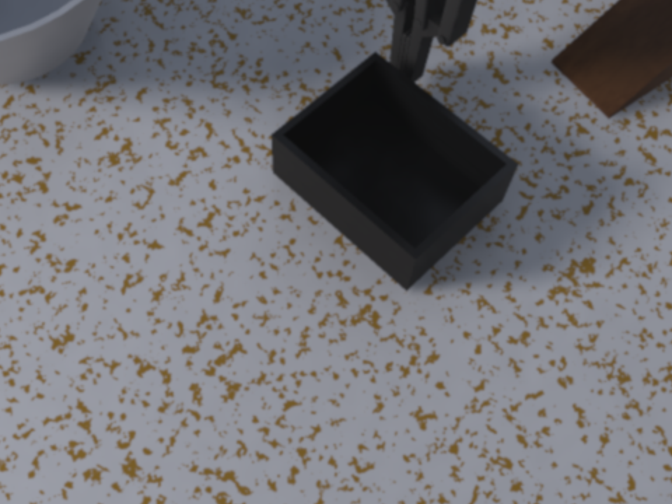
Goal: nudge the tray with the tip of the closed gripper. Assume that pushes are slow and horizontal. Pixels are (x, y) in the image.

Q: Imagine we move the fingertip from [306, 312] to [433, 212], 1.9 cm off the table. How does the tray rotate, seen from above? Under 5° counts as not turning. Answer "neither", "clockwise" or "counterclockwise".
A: counterclockwise

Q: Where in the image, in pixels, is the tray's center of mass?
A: [389, 173]

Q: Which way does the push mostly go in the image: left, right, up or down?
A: right
